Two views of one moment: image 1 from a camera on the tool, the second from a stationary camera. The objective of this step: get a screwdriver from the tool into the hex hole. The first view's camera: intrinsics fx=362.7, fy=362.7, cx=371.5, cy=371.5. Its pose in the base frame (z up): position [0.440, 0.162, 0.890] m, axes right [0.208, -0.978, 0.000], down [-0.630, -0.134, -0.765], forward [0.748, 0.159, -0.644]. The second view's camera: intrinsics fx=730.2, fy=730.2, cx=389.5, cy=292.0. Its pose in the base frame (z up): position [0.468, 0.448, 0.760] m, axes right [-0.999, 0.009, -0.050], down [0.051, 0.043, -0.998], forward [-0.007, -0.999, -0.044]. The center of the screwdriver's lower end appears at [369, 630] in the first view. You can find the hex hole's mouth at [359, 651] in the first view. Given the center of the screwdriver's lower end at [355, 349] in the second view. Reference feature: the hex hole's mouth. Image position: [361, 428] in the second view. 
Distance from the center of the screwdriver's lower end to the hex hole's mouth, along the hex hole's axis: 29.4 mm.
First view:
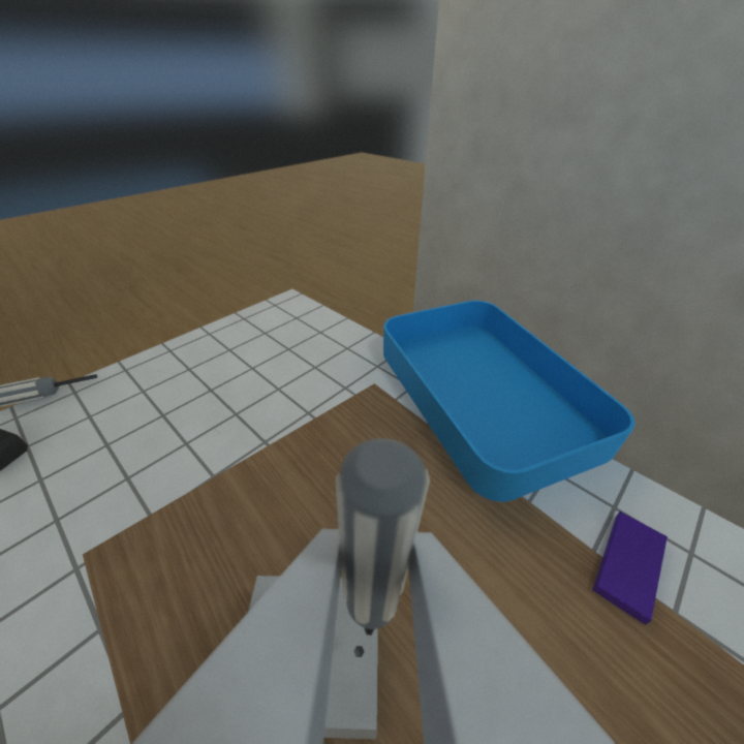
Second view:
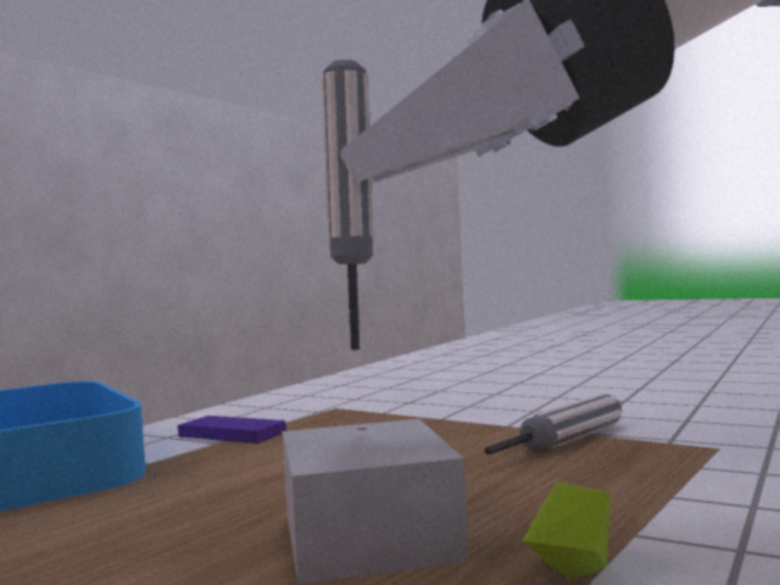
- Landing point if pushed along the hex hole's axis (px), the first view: [369, 651]
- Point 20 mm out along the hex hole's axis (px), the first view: [357, 638]
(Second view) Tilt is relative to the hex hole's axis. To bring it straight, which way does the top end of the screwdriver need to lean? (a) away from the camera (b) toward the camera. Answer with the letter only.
b
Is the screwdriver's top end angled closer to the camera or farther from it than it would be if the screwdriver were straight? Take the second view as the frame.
It's angled farther from the camera.
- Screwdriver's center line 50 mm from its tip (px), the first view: [373, 581]
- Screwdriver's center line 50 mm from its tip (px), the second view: [350, 218]
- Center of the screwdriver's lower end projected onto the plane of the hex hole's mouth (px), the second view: [359, 426]
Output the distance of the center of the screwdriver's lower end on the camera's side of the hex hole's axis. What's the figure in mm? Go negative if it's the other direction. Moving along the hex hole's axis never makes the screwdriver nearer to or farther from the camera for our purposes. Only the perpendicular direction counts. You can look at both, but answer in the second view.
-4
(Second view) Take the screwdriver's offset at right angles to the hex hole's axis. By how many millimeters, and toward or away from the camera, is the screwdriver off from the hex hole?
4 mm away from the camera.
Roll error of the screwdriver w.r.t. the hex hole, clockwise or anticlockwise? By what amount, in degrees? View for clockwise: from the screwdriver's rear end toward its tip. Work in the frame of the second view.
Unclear from this view: somewhere between 20.0 deg clockwise and 8.0 deg anticlockwise. I'd look again from closer, or from another side.
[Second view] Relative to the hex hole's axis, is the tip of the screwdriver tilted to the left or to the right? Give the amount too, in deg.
Left, 0.8 deg
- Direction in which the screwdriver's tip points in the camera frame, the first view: [-0.03, 0.75, 0.66]
